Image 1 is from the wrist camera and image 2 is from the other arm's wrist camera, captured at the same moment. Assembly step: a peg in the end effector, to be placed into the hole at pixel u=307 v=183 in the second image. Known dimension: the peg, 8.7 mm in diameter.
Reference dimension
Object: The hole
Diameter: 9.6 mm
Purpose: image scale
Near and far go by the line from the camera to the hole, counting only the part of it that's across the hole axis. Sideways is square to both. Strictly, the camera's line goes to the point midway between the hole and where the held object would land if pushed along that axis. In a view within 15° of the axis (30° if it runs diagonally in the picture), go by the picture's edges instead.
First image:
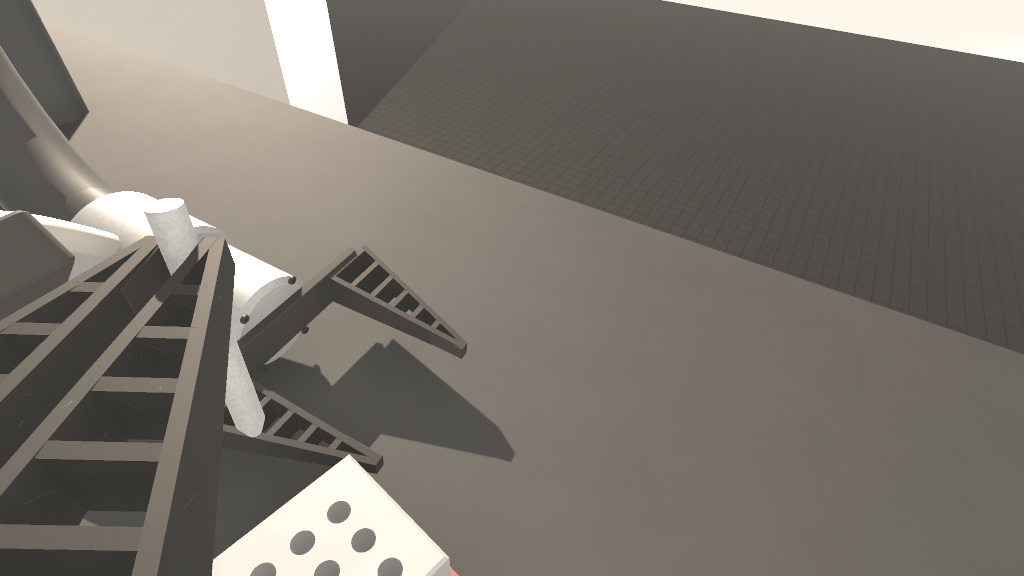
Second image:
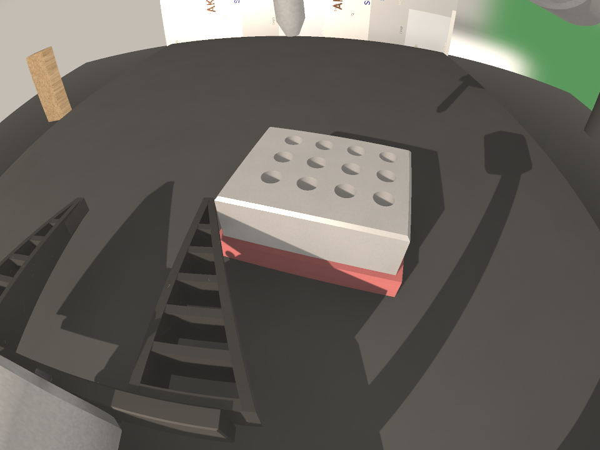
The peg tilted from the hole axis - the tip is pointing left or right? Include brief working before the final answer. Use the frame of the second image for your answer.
Tip at [292, 34]
10 mm back along its center line: [288, 4]
If it were straight, that would be at [292, 3]
The difference has a component of 3.7 px left
At about 3.45 px/mm, that's 3.7 / 3.45 = 1.1 mm
Its top leans asin(1.1 / 10) = 6° that way, so its tip points right
So: Right
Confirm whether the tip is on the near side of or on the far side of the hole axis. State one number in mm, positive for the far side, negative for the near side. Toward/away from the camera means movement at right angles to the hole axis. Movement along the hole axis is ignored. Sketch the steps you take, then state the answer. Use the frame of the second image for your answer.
The second image: tip at [292, 34], hole at [307, 183]
The first image: tip at [255, 432], hole at [302, 542]
Let g be the gap along the axis, d the offset away from the second image's camera, and s the offset to the right in the second image
s ≈ -5.8 mm
In the second image it looks 46.0 mm out along the axis: 0.78 g + 0.63 d + 0.02 s = 46.0
In the first image it looks 37.7 mm out along the axis: 0.48 g - 0.8 d - 0.36 s = 37.7
Solving: g = 64.0 mm, d = -6.1 mm
So: -6.1
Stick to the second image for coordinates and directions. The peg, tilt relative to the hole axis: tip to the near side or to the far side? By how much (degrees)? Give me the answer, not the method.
5° to the far side
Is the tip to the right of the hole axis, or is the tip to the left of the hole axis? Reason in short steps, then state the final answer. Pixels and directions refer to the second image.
Tip at [292, 34], hole at [307, 183]
Gap along the axis ≈ 64.2 mm
Pushed straight in, it lands at [293, 192]
Its miss has a component of 13.7 px left
Scale that way ≈ 2.35 px/mm
Offset = 13.7 / 2.35 = 5.8 mm
So: Left
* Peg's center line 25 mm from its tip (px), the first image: [232, 375]
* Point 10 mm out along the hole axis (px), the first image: [296, 531]
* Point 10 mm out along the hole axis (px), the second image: [308, 164]
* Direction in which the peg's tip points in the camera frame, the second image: [0.10, 0.62, 0.78]
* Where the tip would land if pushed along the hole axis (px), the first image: [300, 522]
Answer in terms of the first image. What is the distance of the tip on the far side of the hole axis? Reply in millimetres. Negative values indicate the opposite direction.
+8.2
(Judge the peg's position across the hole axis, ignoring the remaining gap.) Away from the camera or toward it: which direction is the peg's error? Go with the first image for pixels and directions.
Away from the camera.
